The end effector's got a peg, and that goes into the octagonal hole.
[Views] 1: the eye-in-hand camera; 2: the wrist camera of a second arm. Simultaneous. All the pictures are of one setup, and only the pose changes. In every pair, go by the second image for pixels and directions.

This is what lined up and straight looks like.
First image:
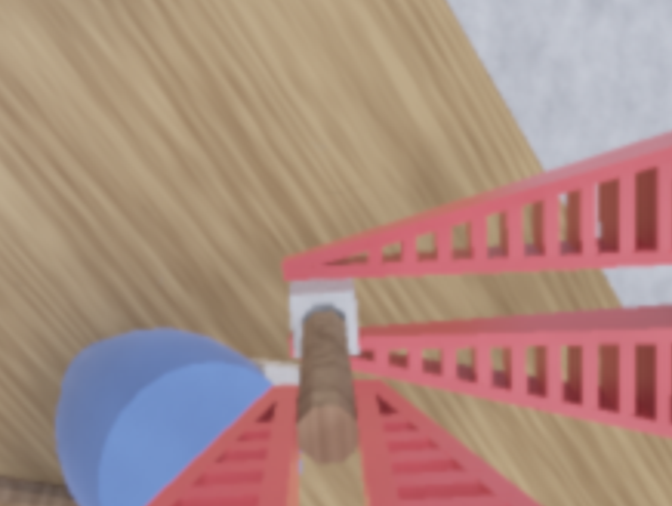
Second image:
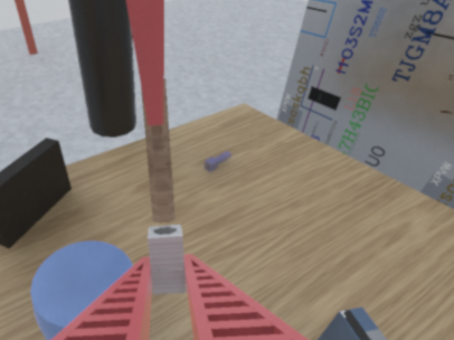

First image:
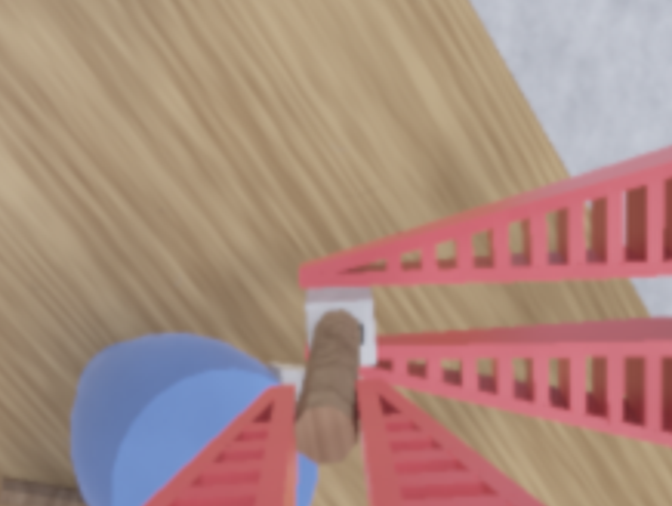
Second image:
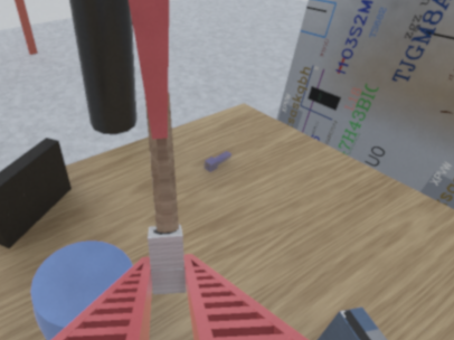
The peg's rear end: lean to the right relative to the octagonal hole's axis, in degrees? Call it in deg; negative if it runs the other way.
0

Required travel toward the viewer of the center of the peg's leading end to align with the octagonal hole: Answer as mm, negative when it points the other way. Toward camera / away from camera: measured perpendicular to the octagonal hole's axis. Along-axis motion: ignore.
0.6

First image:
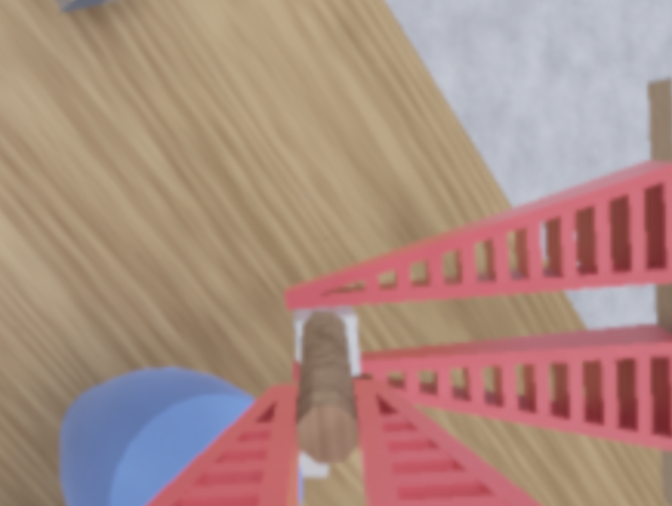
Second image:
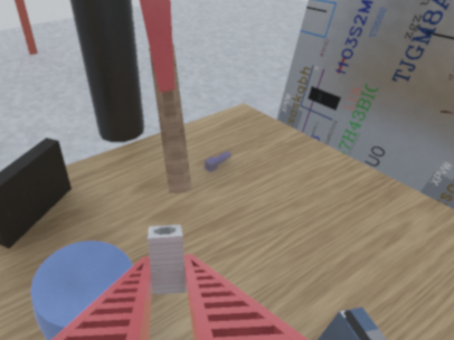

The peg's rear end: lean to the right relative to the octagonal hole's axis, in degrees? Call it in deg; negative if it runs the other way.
-4

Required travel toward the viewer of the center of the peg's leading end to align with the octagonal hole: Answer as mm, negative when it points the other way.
1.0
